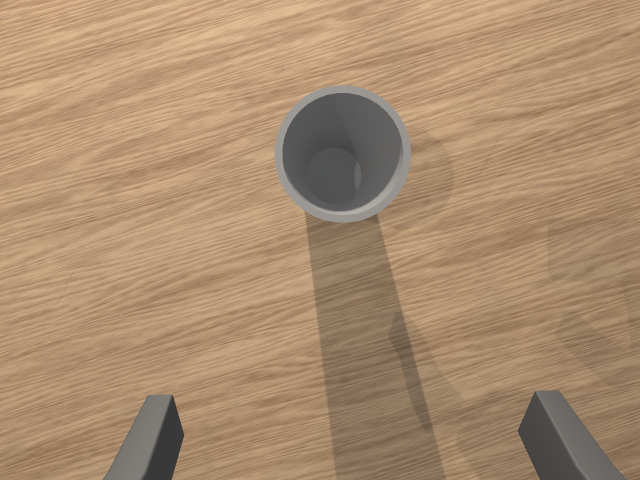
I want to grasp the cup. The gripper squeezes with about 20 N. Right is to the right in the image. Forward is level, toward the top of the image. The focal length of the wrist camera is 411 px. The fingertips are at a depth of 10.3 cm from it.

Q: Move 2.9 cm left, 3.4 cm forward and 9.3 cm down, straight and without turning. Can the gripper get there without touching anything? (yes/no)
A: yes

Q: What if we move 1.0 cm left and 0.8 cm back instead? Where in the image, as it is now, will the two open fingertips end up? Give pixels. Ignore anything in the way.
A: [140, 446] and [487, 442]
